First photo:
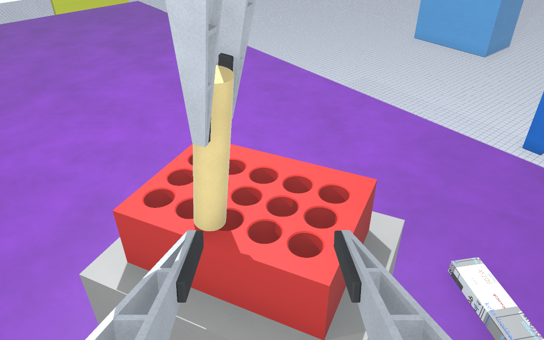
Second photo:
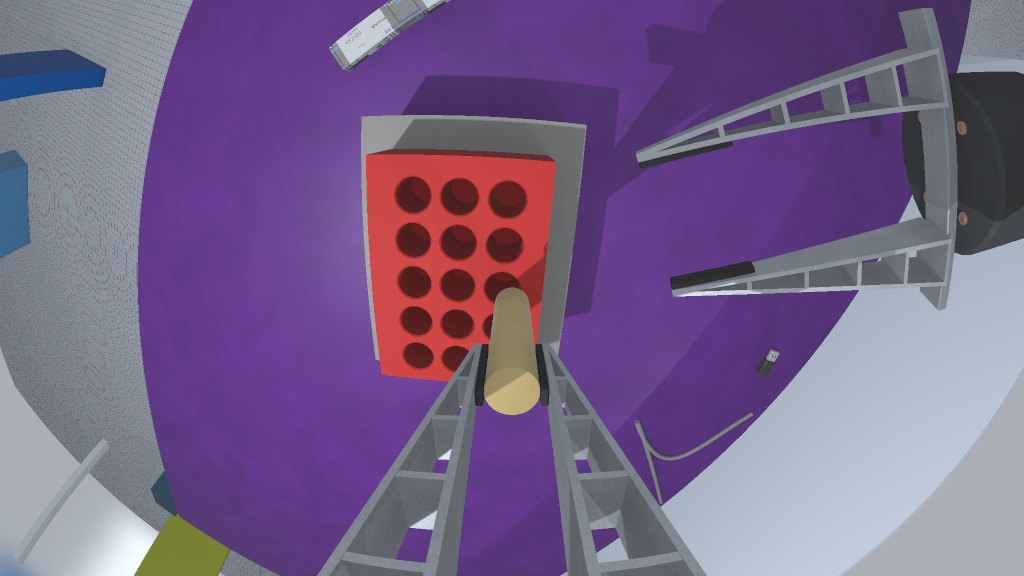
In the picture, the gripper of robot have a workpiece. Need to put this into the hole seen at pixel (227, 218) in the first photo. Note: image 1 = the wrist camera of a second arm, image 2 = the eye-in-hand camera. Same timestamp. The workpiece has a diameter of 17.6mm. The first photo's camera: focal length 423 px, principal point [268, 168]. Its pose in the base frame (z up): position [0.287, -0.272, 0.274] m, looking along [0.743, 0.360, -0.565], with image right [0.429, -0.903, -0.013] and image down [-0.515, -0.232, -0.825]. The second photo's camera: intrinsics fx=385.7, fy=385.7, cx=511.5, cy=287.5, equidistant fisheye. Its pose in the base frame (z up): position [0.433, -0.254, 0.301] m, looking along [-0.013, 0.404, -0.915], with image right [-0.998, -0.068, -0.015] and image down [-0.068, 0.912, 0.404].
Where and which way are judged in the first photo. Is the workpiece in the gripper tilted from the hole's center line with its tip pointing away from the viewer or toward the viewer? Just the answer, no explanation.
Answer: away
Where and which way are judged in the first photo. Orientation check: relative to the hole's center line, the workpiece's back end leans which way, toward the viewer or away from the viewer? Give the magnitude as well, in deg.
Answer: 5° toward
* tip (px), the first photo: [209, 219]
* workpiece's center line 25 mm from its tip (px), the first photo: [210, 184]
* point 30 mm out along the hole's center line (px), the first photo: [222, 174]
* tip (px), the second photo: [511, 303]
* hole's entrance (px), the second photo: [502, 288]
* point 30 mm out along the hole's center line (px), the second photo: [499, 316]
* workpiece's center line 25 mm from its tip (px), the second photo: [511, 321]
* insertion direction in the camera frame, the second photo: [0.02, -0.40, 0.91]
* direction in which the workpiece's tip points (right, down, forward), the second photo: [0.00, -0.28, 0.96]
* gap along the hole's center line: 1.3 mm
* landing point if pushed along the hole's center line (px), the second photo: [512, 302]
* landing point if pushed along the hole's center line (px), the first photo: [210, 221]
